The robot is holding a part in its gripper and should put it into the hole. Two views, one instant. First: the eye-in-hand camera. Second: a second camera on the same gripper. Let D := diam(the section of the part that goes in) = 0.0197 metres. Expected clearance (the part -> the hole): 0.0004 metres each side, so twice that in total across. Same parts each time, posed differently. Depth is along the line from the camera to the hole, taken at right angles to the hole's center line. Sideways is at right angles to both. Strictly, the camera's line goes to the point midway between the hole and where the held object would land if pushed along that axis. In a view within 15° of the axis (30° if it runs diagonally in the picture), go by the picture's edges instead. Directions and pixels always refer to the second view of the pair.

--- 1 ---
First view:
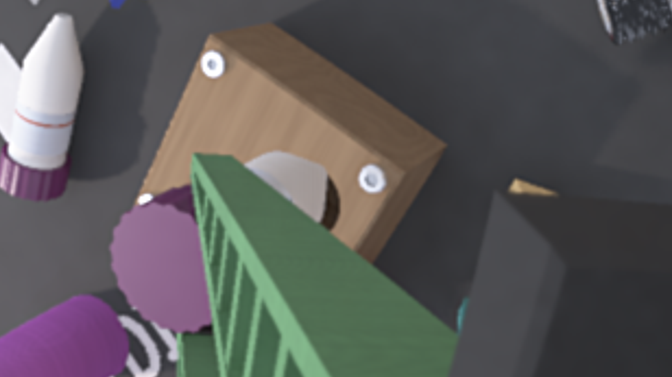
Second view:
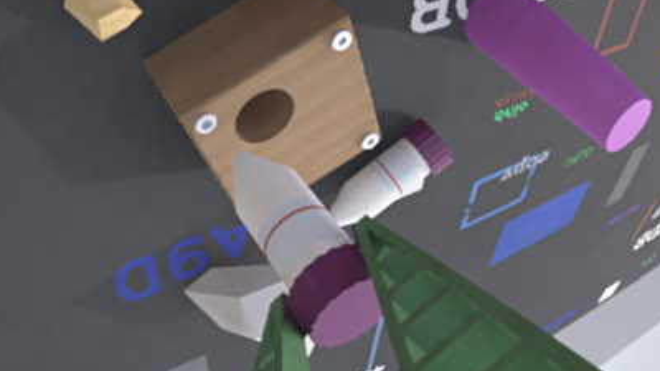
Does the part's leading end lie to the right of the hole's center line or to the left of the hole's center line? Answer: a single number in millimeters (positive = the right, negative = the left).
-13.4
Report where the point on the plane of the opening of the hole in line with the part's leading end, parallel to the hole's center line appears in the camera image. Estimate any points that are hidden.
[224, 135]

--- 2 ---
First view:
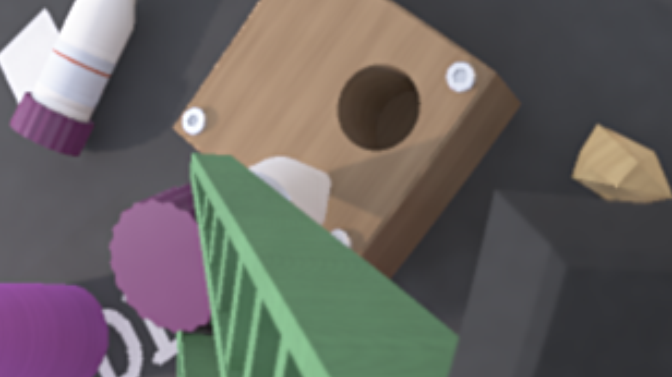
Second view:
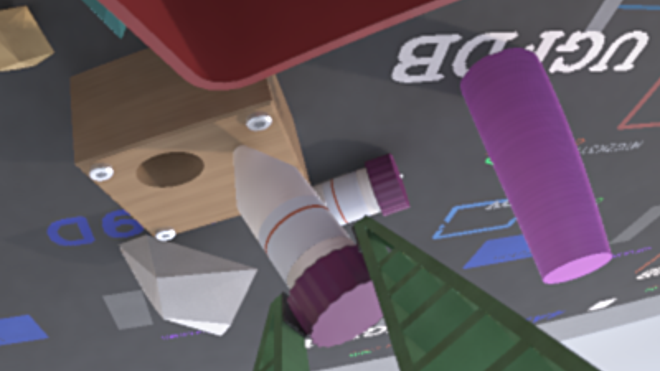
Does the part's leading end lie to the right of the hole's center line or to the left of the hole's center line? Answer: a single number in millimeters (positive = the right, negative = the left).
21.3
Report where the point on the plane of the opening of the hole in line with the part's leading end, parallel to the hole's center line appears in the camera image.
[240, 148]

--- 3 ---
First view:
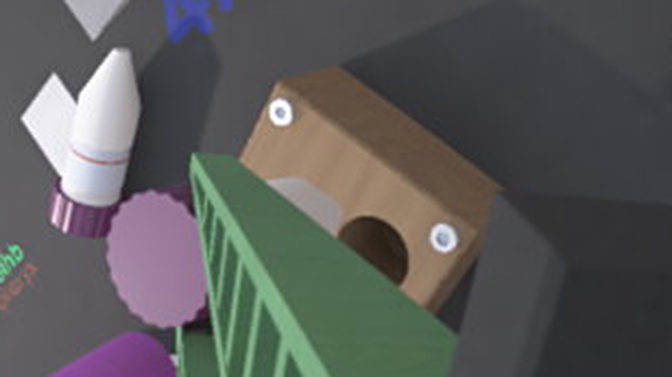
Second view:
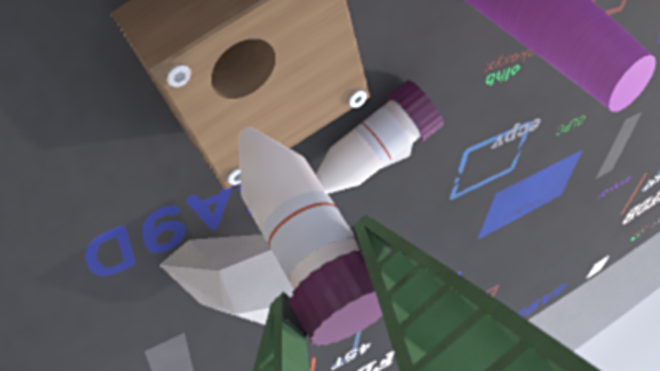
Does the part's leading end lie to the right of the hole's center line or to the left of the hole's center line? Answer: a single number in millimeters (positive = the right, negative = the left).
-10.9
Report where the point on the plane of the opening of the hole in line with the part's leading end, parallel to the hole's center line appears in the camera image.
[228, 110]
